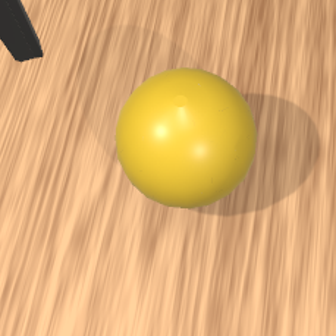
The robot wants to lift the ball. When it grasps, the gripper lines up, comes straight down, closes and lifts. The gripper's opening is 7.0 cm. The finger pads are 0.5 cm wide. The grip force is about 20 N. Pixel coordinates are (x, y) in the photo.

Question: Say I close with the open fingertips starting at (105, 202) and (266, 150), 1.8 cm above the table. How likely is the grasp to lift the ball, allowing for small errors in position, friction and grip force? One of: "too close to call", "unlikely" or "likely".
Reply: too close to call
